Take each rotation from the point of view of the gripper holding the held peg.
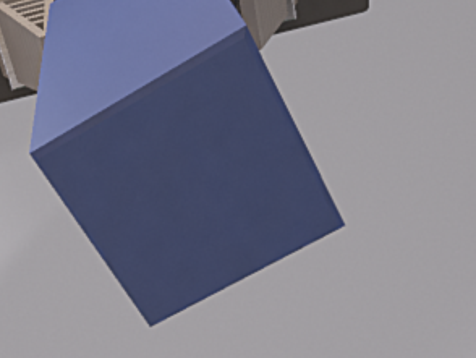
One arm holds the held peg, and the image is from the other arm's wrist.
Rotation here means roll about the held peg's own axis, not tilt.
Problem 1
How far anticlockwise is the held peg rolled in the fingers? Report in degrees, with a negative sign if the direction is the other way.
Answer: -16.9
